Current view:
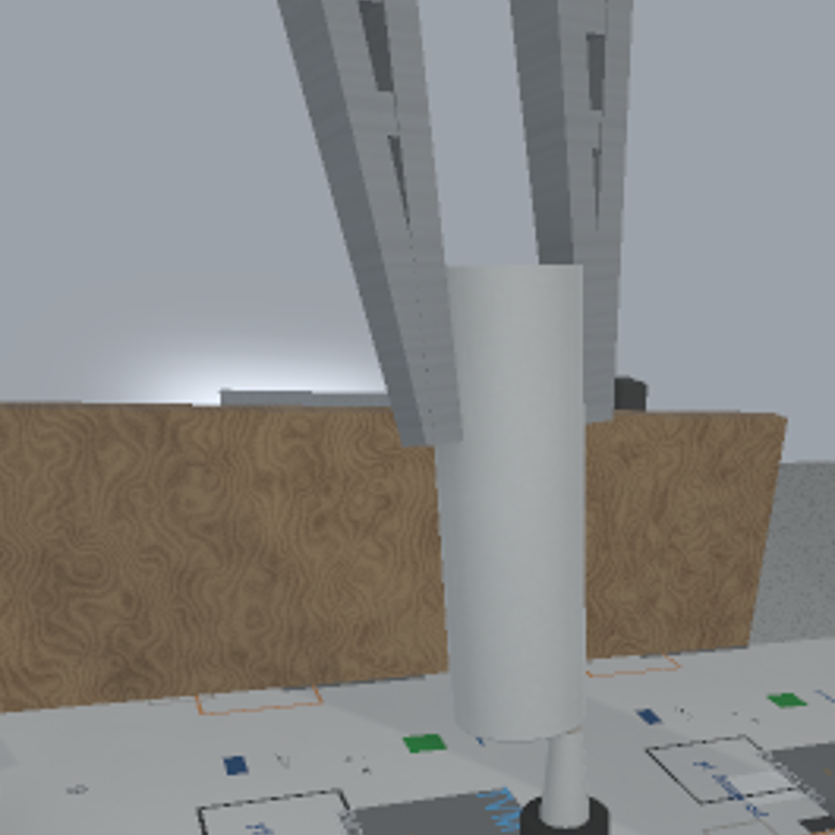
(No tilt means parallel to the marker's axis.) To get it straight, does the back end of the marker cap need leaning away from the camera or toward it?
Toward the camera

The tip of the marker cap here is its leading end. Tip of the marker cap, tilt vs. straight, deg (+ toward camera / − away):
3°

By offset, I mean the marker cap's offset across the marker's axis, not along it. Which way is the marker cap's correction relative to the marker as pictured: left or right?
Right

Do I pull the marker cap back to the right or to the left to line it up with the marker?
right
